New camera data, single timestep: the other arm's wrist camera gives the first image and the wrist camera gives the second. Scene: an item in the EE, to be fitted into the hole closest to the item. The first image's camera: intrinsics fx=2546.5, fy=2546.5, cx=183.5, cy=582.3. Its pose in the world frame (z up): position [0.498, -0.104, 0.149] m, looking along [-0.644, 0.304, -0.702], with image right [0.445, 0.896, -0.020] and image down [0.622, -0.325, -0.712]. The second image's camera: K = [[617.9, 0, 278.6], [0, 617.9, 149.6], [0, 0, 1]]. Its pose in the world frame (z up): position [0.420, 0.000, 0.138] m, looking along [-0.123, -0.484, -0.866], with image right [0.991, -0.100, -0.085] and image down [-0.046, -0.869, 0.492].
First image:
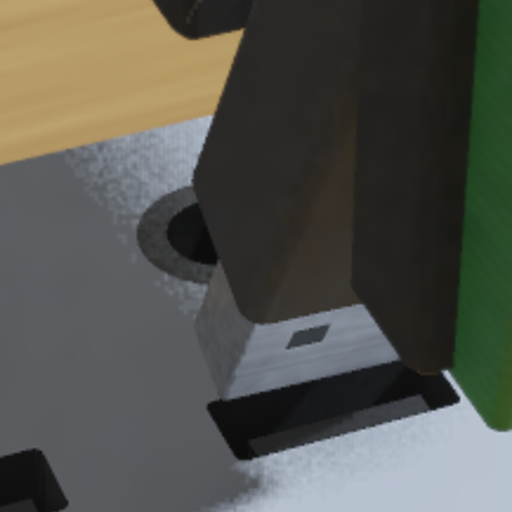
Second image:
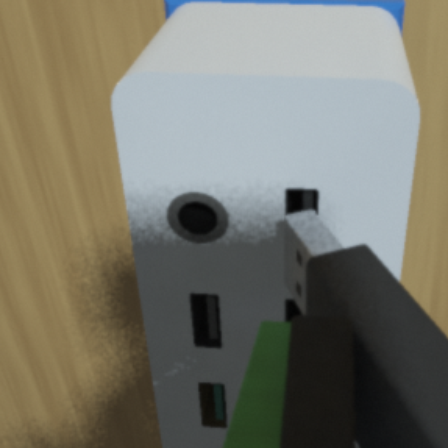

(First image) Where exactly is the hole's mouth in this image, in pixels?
(333,403)

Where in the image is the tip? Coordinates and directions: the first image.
(316,338)

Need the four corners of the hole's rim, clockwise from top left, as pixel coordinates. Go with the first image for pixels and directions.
(203,403), (423,345), (464,402), (238,463)

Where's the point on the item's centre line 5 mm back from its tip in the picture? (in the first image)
(339,291)

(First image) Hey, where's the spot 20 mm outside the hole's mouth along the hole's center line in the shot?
(342,70)

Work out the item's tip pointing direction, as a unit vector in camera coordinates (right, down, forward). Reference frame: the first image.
[-0.18, 0.37, 0.91]

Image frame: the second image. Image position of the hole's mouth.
(301,223)

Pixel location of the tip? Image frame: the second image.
(298,246)

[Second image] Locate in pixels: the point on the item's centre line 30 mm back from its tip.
(409,407)

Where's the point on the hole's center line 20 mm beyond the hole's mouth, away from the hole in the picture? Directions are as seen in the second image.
(292,321)

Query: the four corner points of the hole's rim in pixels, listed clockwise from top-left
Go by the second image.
(285,187), (319,189), (316,257), (284,255)

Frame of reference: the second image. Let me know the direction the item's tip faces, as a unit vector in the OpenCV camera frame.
[-0.36, -0.42, 0.83]

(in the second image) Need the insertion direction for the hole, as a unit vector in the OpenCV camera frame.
[0.08, -0.49, 0.87]

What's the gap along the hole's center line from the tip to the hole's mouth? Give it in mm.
4 mm

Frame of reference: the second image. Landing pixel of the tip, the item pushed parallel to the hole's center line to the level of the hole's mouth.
(299,228)

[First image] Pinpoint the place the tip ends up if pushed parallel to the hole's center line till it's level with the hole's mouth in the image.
(314,404)

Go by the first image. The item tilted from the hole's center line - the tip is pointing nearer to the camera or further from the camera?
Further

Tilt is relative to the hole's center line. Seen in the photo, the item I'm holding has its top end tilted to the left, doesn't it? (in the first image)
No

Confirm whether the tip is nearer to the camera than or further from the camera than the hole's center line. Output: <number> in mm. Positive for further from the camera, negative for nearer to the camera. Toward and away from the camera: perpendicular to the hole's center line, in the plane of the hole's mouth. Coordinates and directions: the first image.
0

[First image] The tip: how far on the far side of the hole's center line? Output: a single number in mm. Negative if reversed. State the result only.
0

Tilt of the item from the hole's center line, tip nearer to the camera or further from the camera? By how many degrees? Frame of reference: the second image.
Further, 4 deg

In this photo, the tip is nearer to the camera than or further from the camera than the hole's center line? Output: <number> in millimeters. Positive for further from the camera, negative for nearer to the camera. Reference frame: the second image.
1

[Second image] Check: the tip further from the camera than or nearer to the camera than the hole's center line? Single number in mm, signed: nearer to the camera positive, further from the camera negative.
-1
